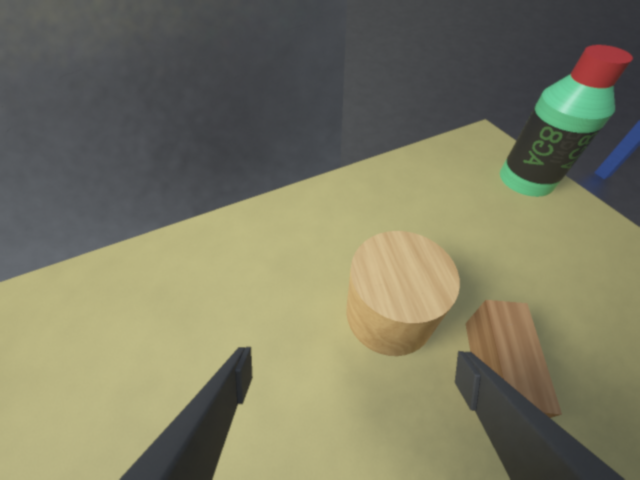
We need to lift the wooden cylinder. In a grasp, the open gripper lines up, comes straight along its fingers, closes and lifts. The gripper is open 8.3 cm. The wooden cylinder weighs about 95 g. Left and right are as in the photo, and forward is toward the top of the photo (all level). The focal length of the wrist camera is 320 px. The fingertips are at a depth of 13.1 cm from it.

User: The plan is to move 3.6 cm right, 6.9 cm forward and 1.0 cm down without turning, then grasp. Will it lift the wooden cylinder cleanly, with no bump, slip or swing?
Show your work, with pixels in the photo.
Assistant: Open fingertips: (333, 241) and (482, 243)
Their height above the table: 6.7 cm
Way in: clear.
Between the pads: nothing. They close 0.9 cm to the side of it.
Answer: No

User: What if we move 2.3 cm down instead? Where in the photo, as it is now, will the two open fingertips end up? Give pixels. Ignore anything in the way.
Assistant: (261, 376) and (439, 381)

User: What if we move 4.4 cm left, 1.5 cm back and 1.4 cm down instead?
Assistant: (148, 409) and (346, 414)
